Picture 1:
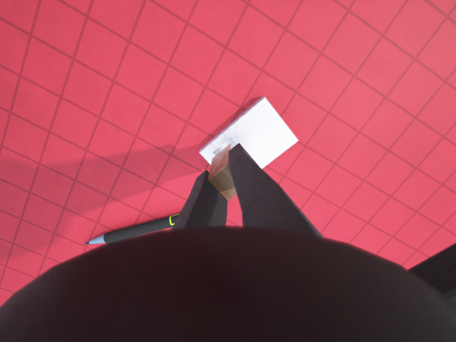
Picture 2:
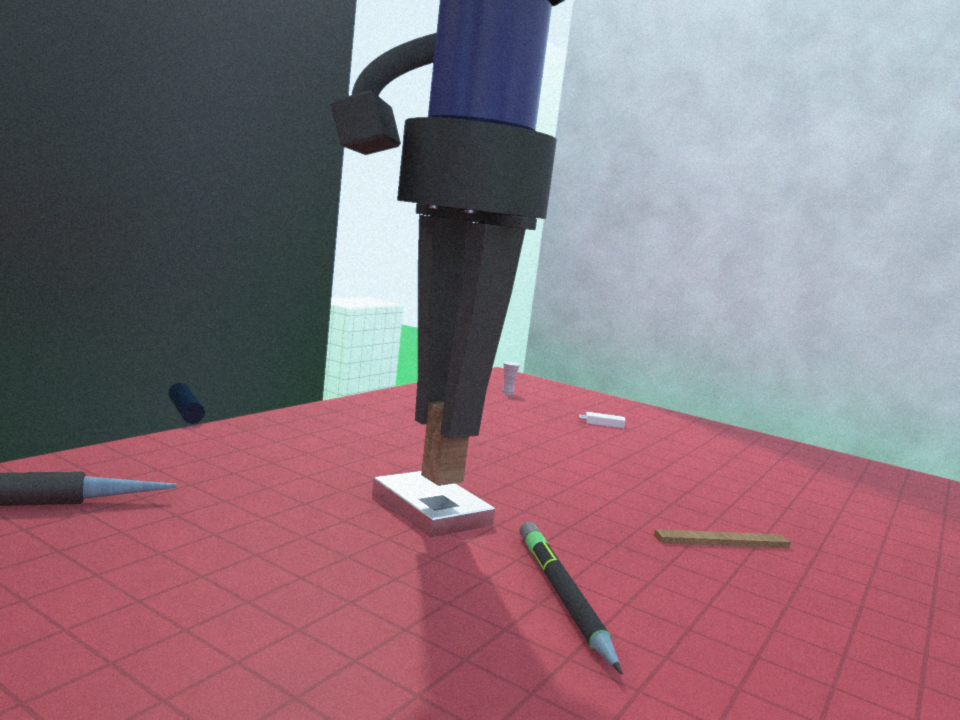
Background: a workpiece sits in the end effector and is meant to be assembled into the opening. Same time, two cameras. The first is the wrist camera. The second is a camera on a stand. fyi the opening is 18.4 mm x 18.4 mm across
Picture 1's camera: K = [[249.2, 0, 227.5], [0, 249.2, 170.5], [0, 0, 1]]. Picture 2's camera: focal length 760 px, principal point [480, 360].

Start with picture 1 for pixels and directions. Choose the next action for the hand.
It's lined up and straight, so guide it straight in.
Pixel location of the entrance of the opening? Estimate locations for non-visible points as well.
[229, 153]
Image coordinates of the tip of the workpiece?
[229, 159]
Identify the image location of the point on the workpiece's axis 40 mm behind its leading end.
[229, 179]
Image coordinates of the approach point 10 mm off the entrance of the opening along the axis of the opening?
[229, 157]
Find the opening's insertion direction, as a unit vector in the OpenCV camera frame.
[0.00, -0.35, 0.94]
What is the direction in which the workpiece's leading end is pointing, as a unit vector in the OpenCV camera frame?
[0.00, -0.34, 0.94]
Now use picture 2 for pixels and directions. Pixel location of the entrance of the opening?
[438, 502]
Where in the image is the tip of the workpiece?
[442, 479]
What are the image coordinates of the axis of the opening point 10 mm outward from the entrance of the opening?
[440, 486]
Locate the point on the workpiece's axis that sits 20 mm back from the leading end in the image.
[445, 446]
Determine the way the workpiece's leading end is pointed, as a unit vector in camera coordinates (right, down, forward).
[-0.12, 0.97, 0.19]
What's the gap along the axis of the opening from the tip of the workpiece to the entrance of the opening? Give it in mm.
14.4 mm
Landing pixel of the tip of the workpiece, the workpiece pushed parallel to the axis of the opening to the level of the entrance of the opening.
[439, 502]
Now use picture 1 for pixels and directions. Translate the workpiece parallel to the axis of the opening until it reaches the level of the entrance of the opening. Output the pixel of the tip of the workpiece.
[229, 153]
